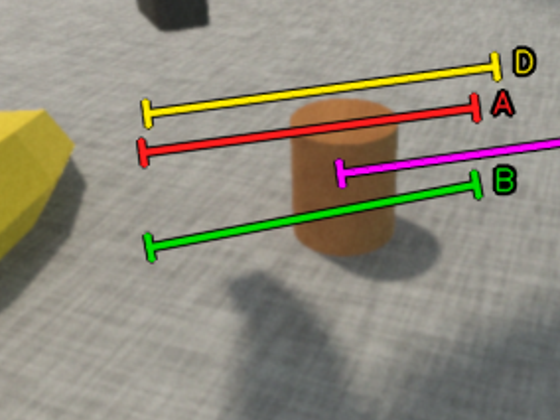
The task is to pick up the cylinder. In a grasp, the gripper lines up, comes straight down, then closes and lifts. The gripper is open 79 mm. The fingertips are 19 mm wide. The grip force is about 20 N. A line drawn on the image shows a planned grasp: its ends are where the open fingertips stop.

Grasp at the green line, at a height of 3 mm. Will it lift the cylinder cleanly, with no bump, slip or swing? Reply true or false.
true
